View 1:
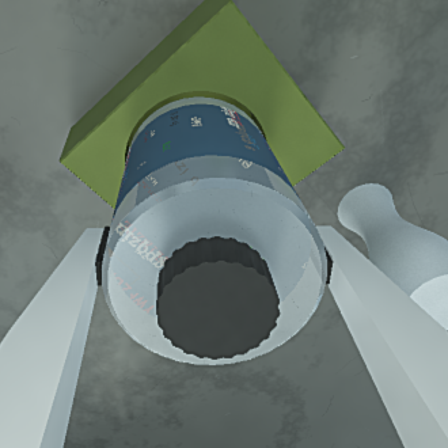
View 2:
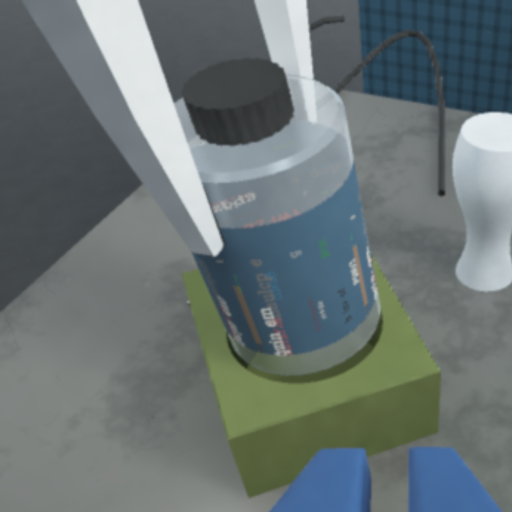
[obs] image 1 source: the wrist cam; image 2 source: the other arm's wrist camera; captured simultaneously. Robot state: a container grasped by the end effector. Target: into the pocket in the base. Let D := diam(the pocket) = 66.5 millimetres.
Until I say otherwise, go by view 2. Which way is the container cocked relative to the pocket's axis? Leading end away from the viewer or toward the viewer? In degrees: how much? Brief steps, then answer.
If it were straight, the container would be seen about 46° from end-on
It's seen about 46° from end-on
Its back end leans 46 - 46 = 0°
Answer: 0 degrees
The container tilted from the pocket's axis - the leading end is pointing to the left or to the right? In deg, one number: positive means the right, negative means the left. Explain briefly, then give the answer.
Leading end at (306, 319)
50 mm back along its center line: (277, 225)
If it were straight, that would be at (289, 222)
The difference has a component of 12.7 px to the left
At about 2.75 px/mm, that's 12.7 / 2.75 = 4.6 mm
Its back end leans asin(4.6 / 50) = 5° that way, so its leading end points to the right
Answer: 5
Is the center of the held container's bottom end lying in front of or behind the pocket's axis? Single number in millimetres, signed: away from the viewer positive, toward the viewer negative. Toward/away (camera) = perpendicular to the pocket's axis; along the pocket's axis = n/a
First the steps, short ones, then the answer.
View 2: leading end at (306, 319), pocket at (305, 324)
View 1: leading end at (197, 165), pocket at (196, 161)
Let g be the gap along the axis, d the offset away from view 2's camera, and s the offset to the right in view 2
s ≈ 0.6 mm
In view 2 it looks 1.8 mm out along the axis: 0.72 g + 0.7 d = 1.8
In view 1 it looks -0.2 mm across the axis (right is positive): 0.95 d + 0.32 s = -0.2
Solving: g = 2.9 mm, d = -0.4 mm
Answer: -0.4
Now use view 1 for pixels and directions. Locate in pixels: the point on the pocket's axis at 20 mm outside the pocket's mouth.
(201, 181)
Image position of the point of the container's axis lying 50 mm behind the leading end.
(204, 215)
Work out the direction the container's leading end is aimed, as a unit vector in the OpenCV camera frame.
[0.01, -0.44, 0.90]
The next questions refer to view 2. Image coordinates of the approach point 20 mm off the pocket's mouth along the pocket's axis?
(299, 289)
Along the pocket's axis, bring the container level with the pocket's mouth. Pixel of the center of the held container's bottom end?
(307, 324)
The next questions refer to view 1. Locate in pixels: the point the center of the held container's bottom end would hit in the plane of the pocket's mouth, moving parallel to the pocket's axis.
(196, 162)
